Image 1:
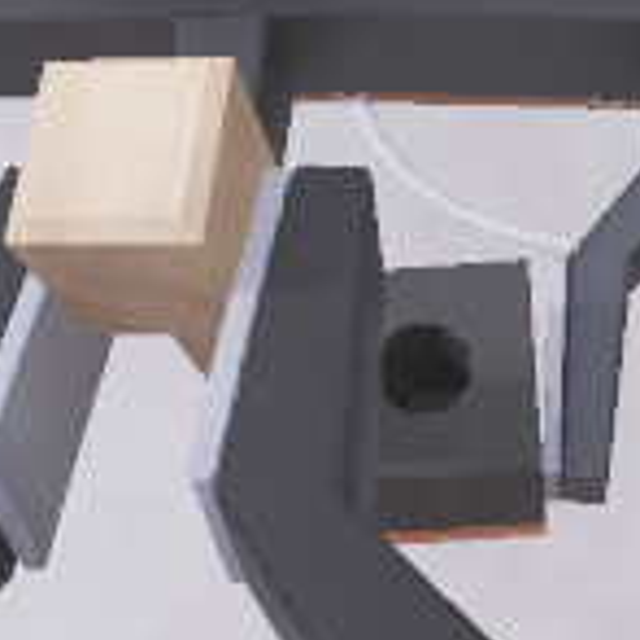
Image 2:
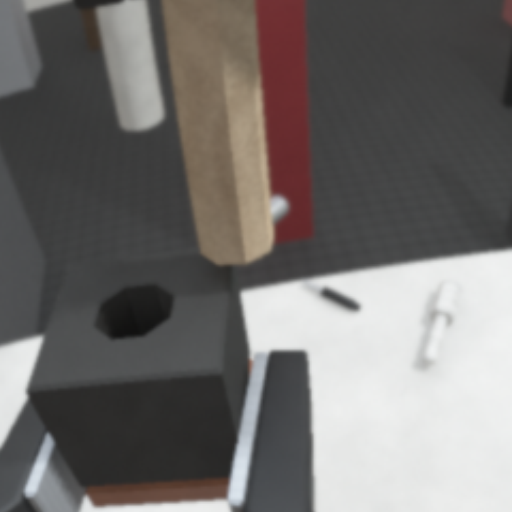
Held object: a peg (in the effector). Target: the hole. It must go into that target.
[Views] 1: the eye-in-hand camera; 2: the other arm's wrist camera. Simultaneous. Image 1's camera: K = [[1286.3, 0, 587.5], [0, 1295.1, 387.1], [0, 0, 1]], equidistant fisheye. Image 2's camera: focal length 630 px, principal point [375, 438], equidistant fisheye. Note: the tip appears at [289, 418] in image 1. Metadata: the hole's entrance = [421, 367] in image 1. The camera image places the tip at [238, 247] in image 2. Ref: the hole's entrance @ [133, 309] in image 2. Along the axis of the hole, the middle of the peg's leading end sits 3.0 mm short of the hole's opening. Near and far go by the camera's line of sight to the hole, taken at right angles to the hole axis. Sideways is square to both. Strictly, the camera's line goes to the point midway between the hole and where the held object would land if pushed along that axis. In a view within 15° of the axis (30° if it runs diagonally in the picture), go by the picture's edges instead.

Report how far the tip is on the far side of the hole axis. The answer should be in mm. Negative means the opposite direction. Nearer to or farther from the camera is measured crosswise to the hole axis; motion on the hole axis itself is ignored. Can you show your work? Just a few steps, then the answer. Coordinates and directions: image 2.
Image 2: tip at [238, 247], hole at [133, 309]
Image 1: tip at [289, 418], hole at [421, 367]
Let g be the gap along the axis, d the offset away from image 2's camera, and s the offset to the right in image 2
s ≈ 12.5 mm
In image 2 it looks 2.8 mm out along the axis: 0.79 g + 0.61 d - 0.07 s = 2.8
In image 1 it looks -1.1 mm out along the axis: 0.4 g - 0.92 d - 0.02 s = -1.1
Solving: g = 2.9 mm, d = 2.2 mm
So: 2.2

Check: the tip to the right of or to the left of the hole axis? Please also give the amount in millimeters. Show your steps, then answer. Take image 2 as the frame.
Tip at [238, 247], hole at [133, 309]
Gap along the axis ≈ 3.0 mm
Pushed straight in, it lands at [241, 269]
Its miss has a component of 114.2 px to the right
Scale that way ≈ 9.1 px/mm
Offset = 114.2 / 9.1 = 12.5 mm
So: Right, 12.5 mm

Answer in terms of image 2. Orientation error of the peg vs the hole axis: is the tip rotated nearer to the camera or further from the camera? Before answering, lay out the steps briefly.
If it were straight, the peg would be seen about 55° from end-on
It's seen about 58° from end-on
Its back end leans 58 - 55 = 3° further from the camera, so its tip points nearer to the camera
So: Nearer
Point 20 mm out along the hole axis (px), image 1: [394, 267]
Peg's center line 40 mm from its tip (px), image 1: [160, 215]
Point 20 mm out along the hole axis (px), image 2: [86, 143]
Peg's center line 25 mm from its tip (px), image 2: [210, 21]
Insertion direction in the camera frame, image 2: [-0.02, 0.60, 0.80]
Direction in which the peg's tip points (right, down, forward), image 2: [-0.02, 0.64, 0.77]
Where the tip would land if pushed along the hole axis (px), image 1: [296, 429]

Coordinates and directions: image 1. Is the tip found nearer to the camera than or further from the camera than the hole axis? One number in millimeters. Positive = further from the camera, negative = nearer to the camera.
-0.8

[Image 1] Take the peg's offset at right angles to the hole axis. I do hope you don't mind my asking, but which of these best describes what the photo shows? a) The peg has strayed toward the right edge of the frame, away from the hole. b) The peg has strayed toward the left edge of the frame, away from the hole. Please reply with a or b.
b
